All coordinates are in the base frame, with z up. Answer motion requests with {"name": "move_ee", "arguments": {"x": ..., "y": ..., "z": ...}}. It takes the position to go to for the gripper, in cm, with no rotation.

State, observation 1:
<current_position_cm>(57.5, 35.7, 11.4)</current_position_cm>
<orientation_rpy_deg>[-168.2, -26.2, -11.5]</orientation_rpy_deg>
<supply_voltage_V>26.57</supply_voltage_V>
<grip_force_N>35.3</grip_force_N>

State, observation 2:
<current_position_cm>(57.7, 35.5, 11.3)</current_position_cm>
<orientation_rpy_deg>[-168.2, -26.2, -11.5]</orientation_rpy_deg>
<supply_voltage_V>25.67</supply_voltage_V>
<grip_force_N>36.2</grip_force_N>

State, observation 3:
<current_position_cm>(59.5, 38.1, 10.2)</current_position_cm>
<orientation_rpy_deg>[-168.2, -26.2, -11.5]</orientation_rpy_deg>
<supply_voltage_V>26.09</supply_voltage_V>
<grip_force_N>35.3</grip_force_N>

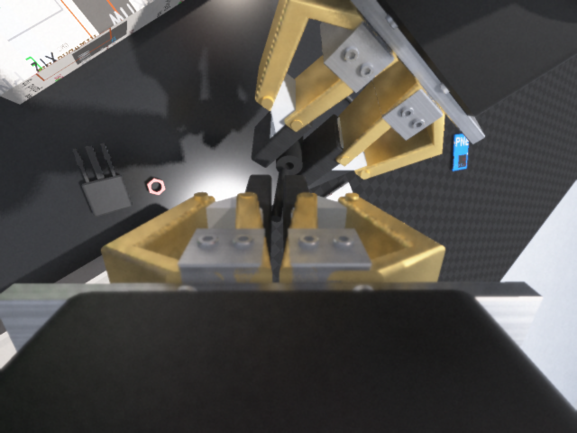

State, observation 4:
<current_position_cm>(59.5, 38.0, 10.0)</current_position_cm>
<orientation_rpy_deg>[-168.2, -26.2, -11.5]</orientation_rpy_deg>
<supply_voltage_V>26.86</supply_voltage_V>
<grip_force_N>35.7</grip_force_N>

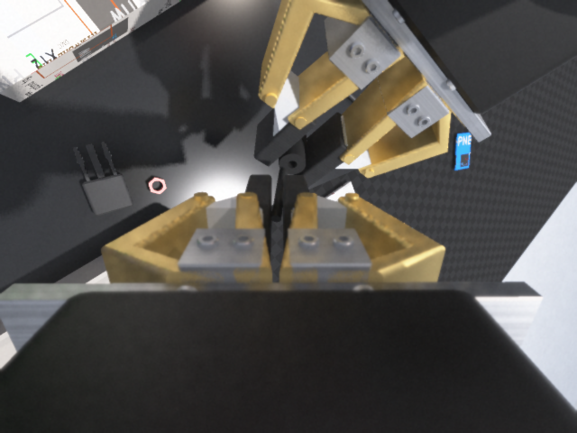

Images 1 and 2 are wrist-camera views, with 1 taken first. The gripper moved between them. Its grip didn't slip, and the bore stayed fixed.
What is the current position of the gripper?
(59.5, 38.0, 10.0)
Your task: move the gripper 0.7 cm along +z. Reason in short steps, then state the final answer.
Now at (59.5, 38.0, 10.0)
Move by (0.0, 0.0, 0.7)
x: 59.5 + 0.0 = 59.5
y: 38.0 + 0.0 = 38.0
z: 10.0 + 0.7 = 10.7
Final answer: {"name": "move_ee", "arguments": {"x": 59.5, "y": 38.0, "z": 10.7}}
